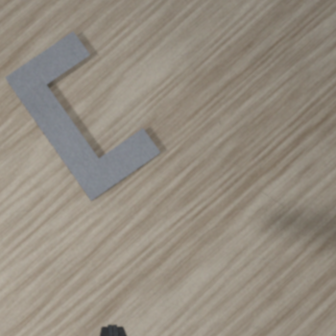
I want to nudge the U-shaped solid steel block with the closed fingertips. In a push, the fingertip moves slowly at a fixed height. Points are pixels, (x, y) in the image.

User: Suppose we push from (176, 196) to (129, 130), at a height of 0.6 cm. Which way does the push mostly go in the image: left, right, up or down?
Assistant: up

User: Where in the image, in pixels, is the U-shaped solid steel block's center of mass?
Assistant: (74, 121)

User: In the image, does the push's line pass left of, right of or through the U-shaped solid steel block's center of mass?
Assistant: Right of it

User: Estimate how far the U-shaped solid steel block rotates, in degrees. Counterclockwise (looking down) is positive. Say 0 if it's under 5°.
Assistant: 13
